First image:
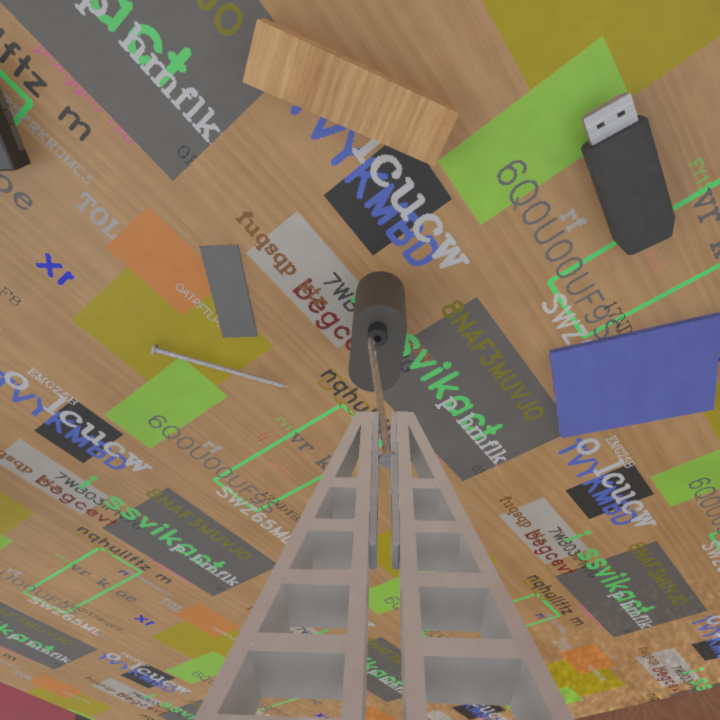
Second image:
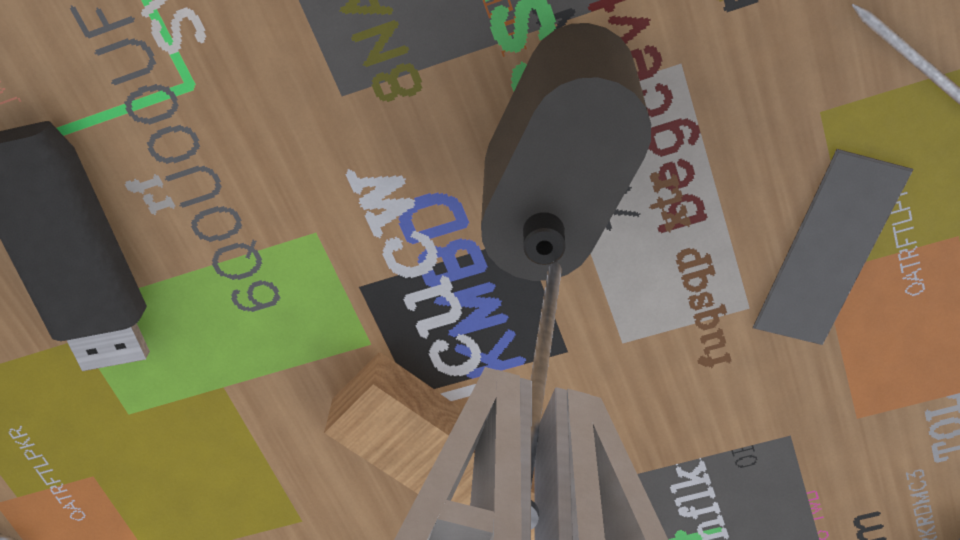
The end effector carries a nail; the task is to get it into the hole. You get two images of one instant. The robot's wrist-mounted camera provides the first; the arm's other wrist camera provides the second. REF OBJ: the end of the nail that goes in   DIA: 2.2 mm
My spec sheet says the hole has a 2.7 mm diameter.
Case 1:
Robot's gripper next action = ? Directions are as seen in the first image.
Tilt the nail's back end 6° left and 2° farther from the camera, pivoting on its leading end. Shift the nail 2.6 mm right and 1.3 mm farther from the camera. Then slide it straight in.
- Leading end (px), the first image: (370, 335)
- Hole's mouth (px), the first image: (377, 338)
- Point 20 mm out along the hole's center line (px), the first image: (376, 373)
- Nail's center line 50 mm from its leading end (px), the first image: (384, 434)
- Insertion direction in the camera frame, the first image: [0.04, -0.58, 0.82]
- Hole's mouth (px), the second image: (544, 247)
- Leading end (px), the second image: (556, 259)
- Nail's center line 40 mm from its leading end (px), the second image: (533, 411)
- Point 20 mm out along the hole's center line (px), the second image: (547, 315)
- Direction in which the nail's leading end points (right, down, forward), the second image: [0.13, -0.50, 0.85]
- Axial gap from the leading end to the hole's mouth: 0.2 mm
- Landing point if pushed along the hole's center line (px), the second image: (556, 259)
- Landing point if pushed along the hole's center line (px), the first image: (370, 335)
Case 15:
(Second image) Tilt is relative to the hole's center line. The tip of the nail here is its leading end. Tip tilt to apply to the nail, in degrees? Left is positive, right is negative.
+6°
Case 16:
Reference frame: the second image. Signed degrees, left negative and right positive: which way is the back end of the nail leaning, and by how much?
-6°
